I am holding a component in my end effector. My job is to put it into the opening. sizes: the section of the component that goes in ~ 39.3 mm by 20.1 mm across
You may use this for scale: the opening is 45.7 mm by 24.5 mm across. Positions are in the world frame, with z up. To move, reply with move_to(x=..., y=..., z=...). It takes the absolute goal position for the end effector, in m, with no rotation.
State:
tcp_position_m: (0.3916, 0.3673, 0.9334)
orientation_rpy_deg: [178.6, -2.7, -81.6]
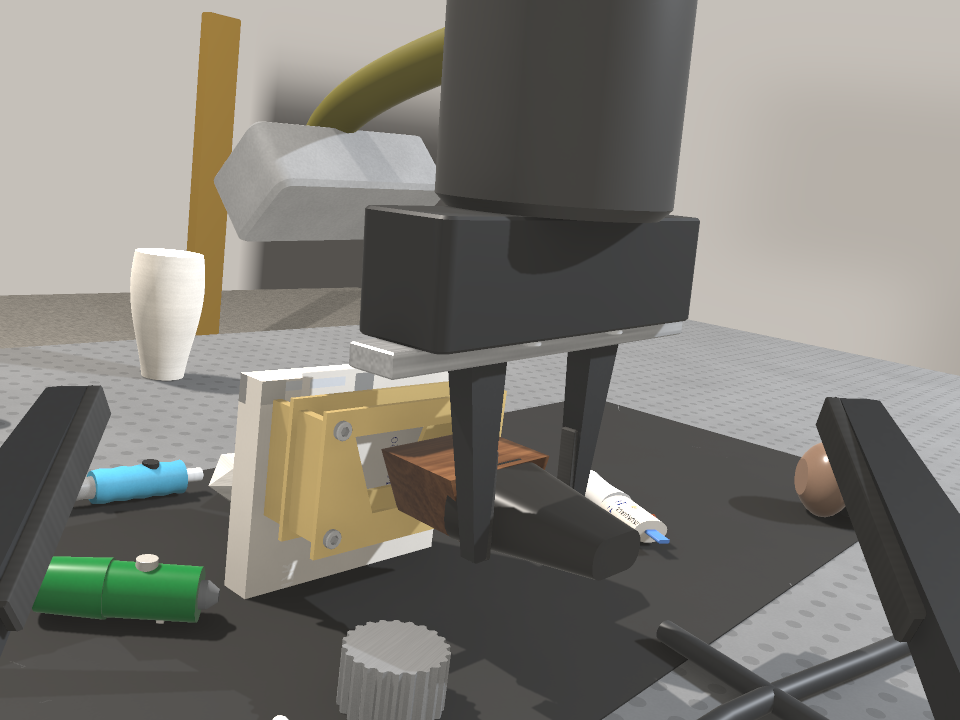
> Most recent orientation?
[178.6, -2.7, -81.6]
